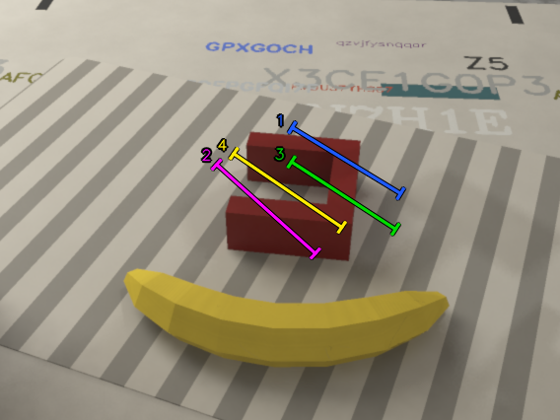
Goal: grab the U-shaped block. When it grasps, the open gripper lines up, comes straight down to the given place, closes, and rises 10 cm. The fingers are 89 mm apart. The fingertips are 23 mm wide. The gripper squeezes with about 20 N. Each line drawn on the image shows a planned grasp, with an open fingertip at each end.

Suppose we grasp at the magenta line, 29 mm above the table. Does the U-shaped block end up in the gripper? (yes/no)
no
